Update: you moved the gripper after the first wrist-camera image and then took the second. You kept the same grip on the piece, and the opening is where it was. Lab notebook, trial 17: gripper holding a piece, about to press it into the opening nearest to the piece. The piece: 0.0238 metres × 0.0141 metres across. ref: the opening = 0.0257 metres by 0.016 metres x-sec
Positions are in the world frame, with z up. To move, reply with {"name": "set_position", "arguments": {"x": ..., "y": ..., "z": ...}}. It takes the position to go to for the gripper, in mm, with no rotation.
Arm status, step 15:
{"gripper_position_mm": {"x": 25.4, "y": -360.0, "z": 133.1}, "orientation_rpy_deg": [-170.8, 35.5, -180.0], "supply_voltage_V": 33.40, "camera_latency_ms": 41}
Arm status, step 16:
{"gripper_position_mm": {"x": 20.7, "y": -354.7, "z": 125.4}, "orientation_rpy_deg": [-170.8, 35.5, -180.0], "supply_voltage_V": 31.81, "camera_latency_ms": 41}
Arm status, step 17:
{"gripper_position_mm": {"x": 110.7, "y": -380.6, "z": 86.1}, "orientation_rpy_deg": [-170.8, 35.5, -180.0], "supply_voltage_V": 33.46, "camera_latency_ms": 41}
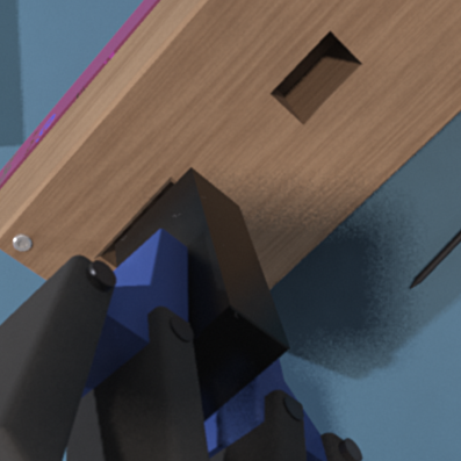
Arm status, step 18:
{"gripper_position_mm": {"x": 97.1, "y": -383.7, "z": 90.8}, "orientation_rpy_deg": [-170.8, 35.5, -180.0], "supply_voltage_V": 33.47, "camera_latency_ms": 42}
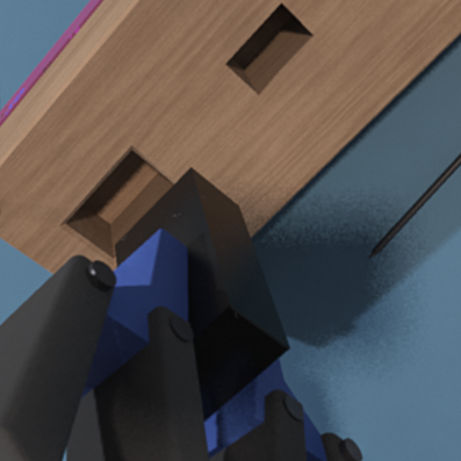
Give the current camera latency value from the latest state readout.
42 ms
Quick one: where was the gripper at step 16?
{"x": 20.7, "y": -354.7, "z": 125.4}
